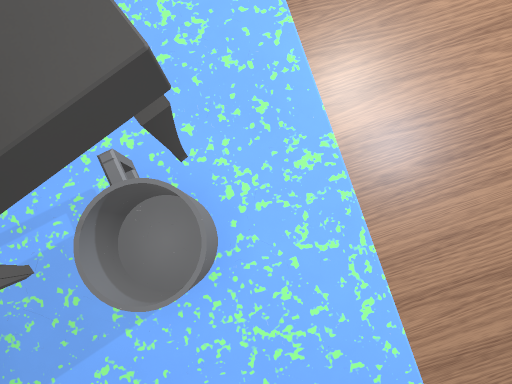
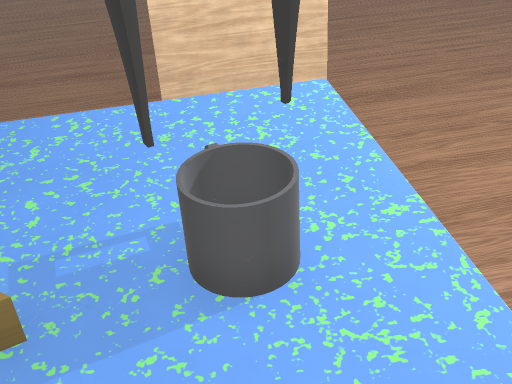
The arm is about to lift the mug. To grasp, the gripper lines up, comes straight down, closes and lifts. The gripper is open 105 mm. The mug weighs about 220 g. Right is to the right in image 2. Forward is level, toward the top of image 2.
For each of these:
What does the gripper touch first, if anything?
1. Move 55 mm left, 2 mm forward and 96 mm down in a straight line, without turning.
The mug
